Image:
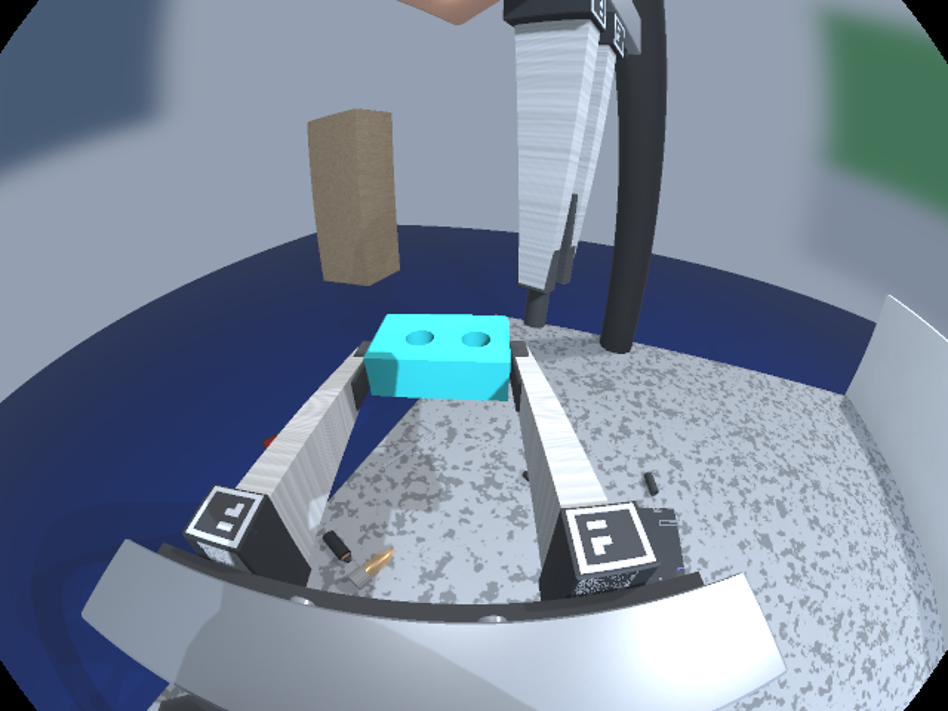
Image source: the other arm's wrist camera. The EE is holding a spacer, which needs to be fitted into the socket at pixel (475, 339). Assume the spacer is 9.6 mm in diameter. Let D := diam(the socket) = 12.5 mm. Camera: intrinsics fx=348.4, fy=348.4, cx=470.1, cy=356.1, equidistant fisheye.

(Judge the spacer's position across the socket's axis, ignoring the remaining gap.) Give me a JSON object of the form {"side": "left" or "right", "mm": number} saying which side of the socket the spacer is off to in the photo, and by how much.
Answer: {"side": "right", "mm": 24.7}

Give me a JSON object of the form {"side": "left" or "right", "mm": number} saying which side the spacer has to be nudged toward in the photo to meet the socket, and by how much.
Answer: {"side": "left", "mm": 24.7}

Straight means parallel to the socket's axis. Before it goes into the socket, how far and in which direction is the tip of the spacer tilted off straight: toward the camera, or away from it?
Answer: 7° toward the camera

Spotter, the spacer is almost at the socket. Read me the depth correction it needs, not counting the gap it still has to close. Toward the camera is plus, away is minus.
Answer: +10.4 mm

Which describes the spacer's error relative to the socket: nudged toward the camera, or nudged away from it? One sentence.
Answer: It's nudged away from the camera.
